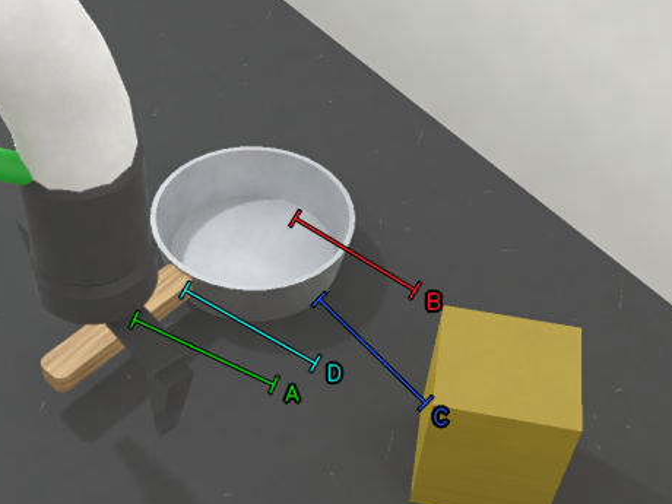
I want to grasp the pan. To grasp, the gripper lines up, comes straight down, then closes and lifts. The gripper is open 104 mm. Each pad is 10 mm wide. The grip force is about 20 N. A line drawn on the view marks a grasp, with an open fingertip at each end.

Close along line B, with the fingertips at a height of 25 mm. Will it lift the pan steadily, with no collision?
No.
